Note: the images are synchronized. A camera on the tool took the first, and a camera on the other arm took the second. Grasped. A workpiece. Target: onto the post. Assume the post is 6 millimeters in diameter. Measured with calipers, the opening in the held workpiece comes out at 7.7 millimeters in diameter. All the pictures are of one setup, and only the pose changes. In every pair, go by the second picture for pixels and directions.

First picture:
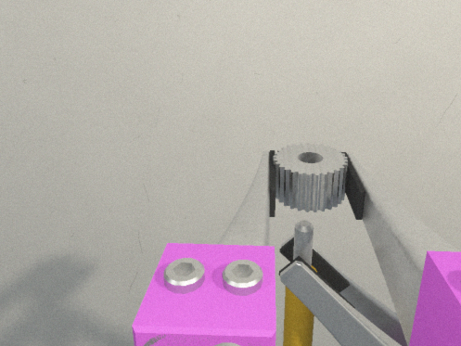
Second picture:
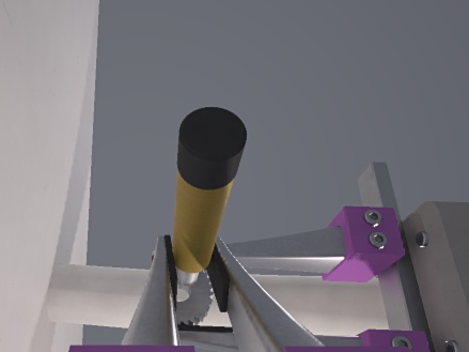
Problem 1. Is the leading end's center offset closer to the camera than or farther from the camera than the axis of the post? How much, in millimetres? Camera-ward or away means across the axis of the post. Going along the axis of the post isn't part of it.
Closer, 1 mm
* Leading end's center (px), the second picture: (179, 290)
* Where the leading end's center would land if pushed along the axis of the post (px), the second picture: (180, 280)
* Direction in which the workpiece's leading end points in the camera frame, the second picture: [-0.07, -0.45, -0.89]

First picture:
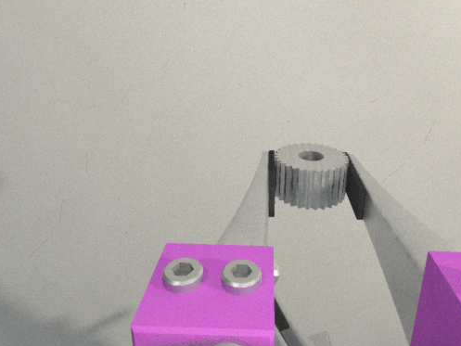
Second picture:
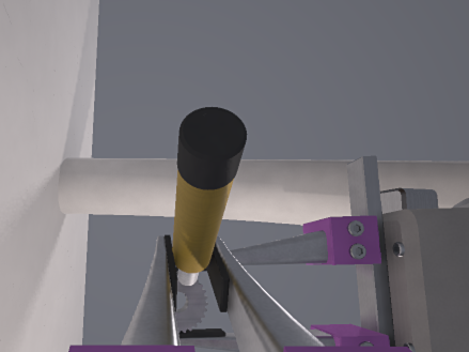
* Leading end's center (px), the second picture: (177, 302)
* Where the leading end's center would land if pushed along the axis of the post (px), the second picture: (181, 277)
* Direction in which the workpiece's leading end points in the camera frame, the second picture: [-0.02, -0.13, -0.99]

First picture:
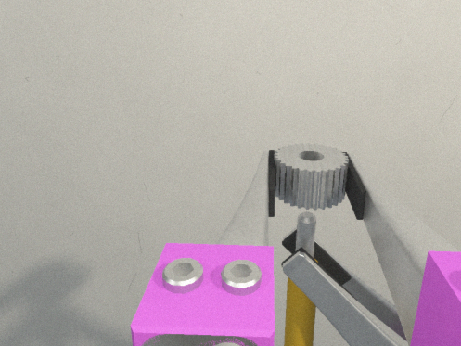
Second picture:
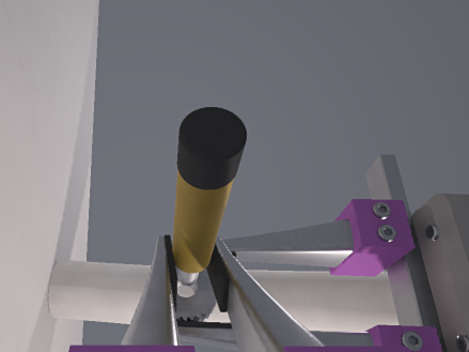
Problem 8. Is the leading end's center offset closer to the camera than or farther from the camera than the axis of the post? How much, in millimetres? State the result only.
0 mm
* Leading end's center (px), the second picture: (185, 285)
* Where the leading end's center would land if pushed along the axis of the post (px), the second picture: (187, 277)
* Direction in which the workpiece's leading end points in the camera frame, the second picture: [-0.03, -0.46, -0.89]

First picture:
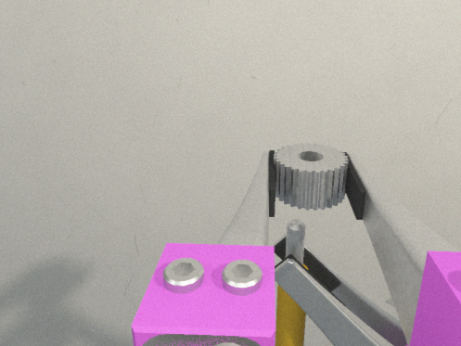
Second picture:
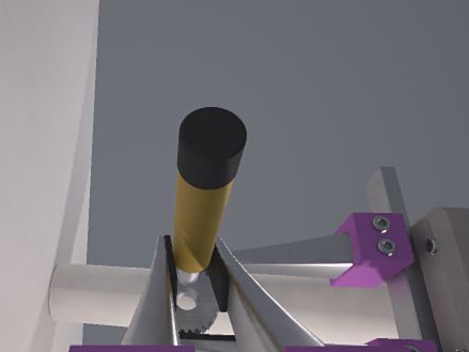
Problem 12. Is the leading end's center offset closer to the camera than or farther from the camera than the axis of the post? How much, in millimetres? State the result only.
Closer, 3 mm
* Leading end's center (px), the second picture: (186, 298)
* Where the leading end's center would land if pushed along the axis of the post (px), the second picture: (189, 287)
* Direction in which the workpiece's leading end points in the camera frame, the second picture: [-0.04, -0.45, -0.89]
